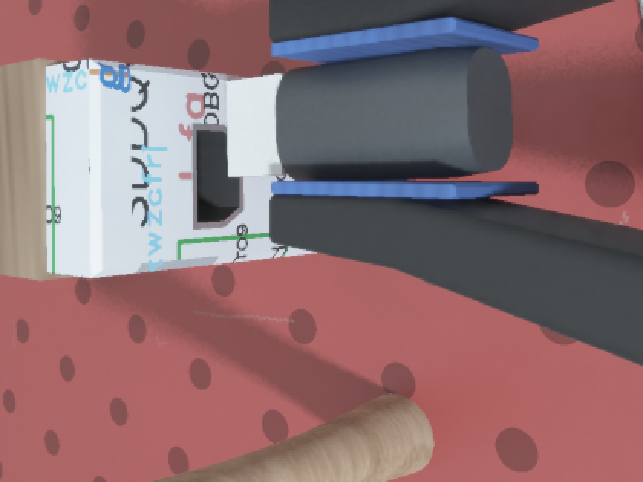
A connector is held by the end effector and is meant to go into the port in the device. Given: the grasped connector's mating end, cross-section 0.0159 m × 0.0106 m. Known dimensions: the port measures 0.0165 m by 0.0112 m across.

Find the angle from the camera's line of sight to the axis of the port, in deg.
47
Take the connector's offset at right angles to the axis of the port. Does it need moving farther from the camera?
Yes.
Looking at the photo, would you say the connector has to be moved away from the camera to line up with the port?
Yes
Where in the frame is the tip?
(246, 130)
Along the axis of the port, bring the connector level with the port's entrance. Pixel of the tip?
(208, 132)
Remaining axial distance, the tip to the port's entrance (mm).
9.2 mm
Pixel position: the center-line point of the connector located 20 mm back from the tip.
(345, 121)
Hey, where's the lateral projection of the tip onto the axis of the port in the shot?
(257, 175)
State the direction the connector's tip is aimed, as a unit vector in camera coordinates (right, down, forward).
[-0.70, 0.03, 0.72]
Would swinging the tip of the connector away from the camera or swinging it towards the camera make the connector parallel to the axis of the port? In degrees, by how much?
1 deg away
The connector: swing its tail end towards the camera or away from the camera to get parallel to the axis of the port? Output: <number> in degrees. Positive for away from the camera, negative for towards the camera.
-1
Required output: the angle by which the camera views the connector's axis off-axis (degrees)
50
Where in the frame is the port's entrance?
(218, 176)
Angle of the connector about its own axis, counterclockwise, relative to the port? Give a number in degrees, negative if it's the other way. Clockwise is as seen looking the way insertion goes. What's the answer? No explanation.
0
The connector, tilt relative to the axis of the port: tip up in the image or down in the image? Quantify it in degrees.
1 deg down
